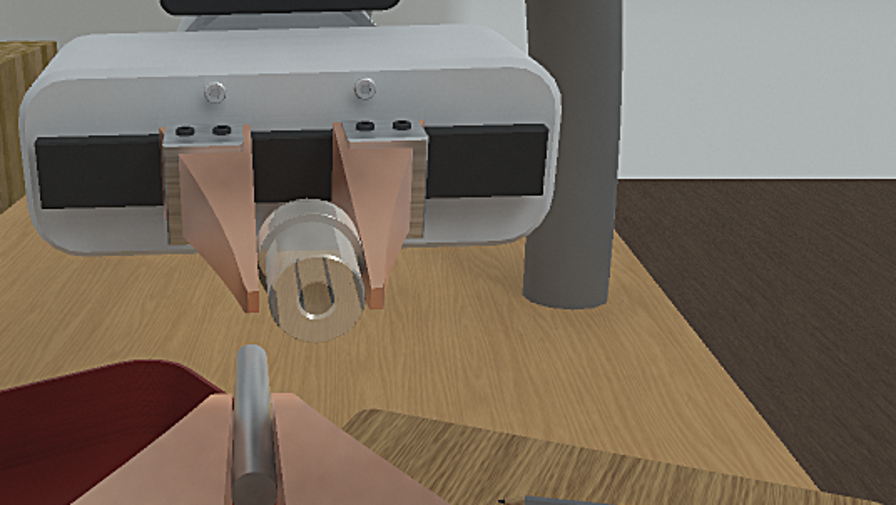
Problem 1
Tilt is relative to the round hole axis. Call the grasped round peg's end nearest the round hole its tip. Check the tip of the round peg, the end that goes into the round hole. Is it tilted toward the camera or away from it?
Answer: Away from it

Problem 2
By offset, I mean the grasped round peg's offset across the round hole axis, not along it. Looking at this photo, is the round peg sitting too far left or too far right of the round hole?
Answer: It's sitting too far left.

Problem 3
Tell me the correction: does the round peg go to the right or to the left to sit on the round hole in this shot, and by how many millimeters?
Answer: To the right, 10.9 millimeters
